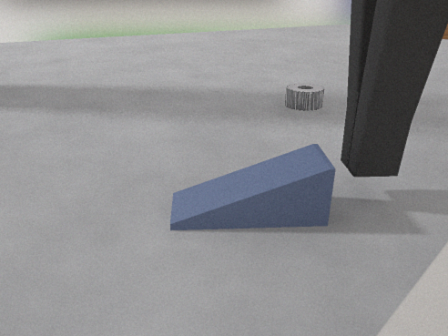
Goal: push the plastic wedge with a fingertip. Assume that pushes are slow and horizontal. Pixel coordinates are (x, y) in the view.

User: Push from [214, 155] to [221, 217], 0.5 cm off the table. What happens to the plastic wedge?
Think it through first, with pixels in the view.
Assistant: In the view, it goes mostly down.
The center of mass is at [266, 193]. Projected to the push's height, it's at [266, 200].
The push's line passes left of the center of mass.
Pushing down, left of the center of mass, turns it counterclockwise.
Answer: It slides, and turns counterclockwise by about 60° (seen from above).
